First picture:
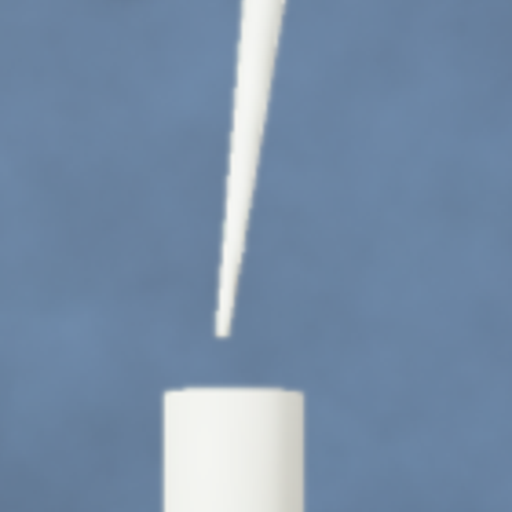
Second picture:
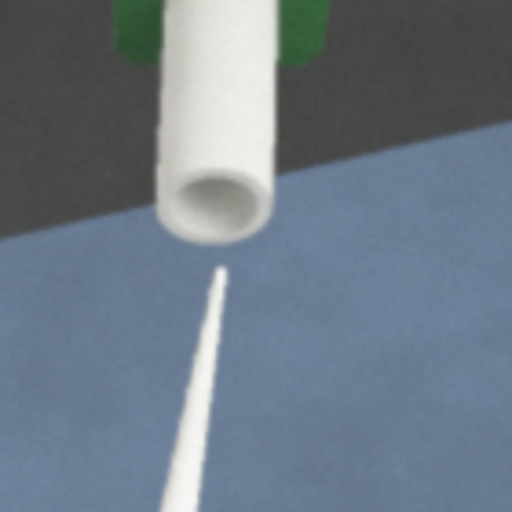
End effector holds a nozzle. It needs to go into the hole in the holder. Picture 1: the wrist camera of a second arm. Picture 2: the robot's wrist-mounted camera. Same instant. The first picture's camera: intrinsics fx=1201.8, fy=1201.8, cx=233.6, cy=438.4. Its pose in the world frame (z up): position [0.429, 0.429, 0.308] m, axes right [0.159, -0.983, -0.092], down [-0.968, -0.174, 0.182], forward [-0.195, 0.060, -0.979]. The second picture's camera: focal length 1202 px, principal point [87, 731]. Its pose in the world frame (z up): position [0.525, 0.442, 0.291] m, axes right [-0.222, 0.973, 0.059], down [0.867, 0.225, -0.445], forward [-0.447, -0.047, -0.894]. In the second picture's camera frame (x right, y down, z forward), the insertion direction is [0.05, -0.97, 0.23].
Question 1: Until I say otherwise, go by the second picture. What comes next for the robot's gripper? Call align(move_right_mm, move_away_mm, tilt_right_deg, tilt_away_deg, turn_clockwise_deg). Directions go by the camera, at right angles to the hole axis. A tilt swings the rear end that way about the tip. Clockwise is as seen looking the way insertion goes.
align(-1.0, -3.2, 7, 1, 0)
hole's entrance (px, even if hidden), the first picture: [234, 394]
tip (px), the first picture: [222, 336]
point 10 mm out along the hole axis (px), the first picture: [234, 288]
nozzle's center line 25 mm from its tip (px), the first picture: [254, 80]
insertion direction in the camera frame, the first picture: [0.00, 1.00, -0.05]
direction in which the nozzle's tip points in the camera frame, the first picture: [-0.12, 0.99, -0.03]
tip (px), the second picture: [220, 271]
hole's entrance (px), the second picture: [213, 207]
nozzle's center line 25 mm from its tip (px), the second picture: [185, 469]
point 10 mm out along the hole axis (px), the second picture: [211, 286]
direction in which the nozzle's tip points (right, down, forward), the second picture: [0.18, -0.95, 0.24]
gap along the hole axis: 5.9 mm
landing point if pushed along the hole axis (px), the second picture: [222, 226]
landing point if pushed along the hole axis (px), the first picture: [222, 397]

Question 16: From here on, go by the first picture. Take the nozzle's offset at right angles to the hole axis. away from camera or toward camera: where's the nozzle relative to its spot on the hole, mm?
away from camera, 3.2 mm

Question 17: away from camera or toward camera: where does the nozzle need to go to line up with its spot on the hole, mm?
toward camera, 3.2 mm

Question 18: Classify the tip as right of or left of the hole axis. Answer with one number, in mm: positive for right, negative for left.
-1.1

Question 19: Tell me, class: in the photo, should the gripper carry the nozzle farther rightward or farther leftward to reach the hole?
It should carry it farther rightward.
